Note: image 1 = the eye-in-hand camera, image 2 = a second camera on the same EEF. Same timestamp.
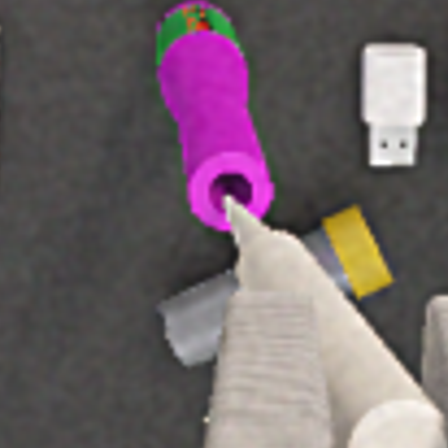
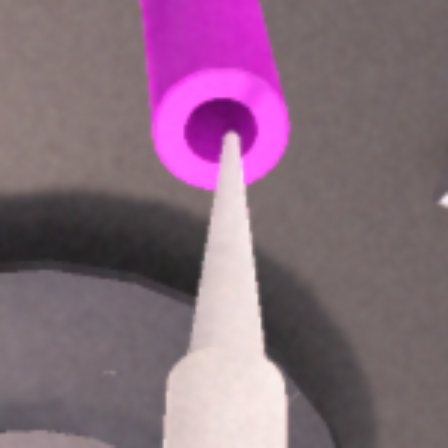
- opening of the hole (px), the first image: (230, 192)
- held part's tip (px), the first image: (226, 199)
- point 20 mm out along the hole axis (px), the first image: (242, 240)
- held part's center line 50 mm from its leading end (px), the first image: (286, 287)
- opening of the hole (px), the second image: (220, 130)
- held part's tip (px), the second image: (231, 138)
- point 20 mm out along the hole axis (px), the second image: (234, 213)
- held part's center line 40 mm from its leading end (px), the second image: (226, 380)
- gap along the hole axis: 2 mm
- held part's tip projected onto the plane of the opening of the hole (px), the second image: (229, 128)
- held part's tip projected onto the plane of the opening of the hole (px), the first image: (225, 194)
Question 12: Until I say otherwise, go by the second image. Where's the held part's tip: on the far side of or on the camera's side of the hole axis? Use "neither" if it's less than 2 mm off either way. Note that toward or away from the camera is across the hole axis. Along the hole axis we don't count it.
neither
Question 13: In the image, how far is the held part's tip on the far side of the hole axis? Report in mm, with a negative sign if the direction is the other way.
0
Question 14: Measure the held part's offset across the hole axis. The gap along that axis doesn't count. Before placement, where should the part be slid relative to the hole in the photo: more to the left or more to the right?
It should be slid more to the left.
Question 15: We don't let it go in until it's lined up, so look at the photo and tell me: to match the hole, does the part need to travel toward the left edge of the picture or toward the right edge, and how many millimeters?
Toward the left edge, 1 mm
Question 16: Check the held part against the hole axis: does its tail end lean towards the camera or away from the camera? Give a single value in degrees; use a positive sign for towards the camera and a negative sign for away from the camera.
-8
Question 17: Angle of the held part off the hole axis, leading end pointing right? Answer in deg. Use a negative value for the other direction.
6
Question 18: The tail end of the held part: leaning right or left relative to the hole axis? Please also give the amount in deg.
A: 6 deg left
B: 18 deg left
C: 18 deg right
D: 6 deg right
A
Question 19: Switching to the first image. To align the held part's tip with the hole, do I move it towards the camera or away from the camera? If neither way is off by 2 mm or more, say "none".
none
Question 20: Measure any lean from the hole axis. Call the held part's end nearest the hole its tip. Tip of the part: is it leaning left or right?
Left.
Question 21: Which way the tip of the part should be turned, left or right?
It should be turned to the right.
